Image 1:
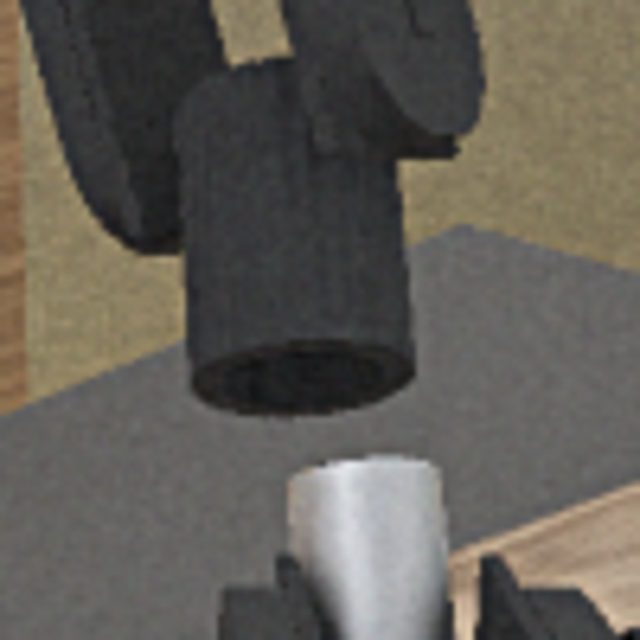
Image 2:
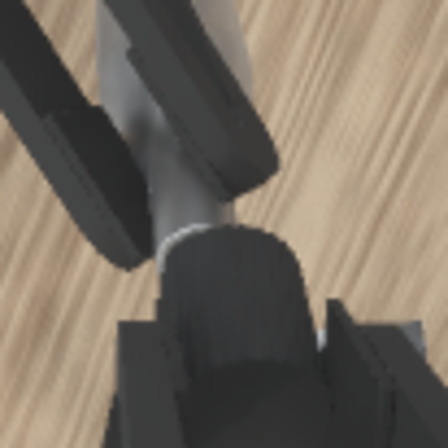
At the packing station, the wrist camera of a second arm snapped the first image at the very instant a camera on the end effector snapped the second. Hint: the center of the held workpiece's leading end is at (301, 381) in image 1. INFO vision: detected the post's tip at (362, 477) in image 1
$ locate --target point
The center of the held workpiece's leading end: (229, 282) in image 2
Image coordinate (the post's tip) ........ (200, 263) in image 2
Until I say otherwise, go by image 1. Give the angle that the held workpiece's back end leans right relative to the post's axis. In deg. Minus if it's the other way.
1
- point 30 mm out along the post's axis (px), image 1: (330, 139)
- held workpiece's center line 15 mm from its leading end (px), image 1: (290, 213)
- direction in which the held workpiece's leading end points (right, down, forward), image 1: [0.03, 0.96, -0.28]
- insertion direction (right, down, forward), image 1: [0.05, 0.96, -0.26]
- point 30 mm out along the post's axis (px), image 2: (222, 416)
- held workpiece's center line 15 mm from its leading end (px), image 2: (242, 361)
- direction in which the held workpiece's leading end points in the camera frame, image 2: [-0.02, -0.63, 0.78]
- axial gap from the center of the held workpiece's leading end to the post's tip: 8.4 mm
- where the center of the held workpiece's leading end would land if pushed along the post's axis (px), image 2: (223, 245)
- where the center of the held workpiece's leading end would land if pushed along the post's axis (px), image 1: (310, 479)
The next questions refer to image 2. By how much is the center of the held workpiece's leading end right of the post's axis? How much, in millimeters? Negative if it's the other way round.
3.5
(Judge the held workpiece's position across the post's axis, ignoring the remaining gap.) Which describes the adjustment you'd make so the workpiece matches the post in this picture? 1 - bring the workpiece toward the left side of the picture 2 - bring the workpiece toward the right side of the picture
1
